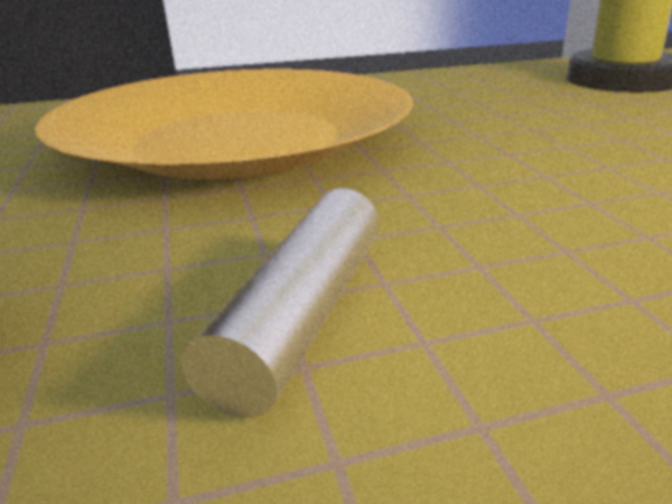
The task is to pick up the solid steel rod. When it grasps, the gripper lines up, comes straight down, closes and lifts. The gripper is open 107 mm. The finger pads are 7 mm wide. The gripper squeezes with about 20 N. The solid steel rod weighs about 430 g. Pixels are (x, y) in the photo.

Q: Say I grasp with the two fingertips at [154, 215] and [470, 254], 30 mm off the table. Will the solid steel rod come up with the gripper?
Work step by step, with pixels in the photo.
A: Way in: clear.
Between the pads: nothing. They close 3 mm short of it.
Answer: No
